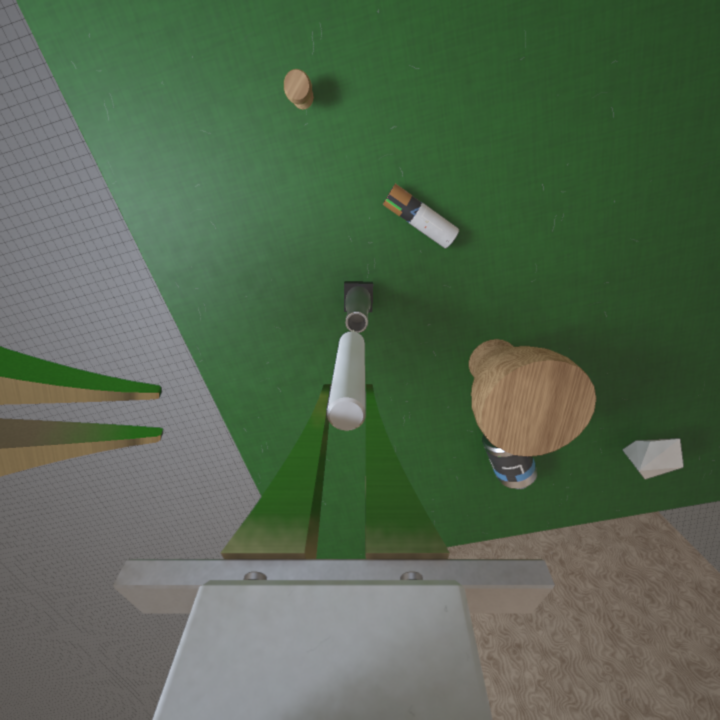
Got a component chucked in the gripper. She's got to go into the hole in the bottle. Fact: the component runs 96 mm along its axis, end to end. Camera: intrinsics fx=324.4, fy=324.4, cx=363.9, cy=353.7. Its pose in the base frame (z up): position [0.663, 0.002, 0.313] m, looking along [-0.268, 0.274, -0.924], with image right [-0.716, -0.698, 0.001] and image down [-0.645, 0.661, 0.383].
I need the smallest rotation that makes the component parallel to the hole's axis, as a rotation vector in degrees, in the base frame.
[0, 0, 0]
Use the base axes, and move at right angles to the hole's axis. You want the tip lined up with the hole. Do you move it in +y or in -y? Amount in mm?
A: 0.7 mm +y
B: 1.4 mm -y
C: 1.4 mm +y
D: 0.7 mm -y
B
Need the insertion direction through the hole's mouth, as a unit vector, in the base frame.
[0.00, 0.00, -1.00]
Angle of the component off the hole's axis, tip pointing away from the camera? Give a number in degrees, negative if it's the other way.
-0.1
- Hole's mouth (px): [356, 322]
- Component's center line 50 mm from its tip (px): [350, 363]
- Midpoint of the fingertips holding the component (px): [348, 388]
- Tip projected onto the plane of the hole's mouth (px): [353, 322]
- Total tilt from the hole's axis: 0.4°
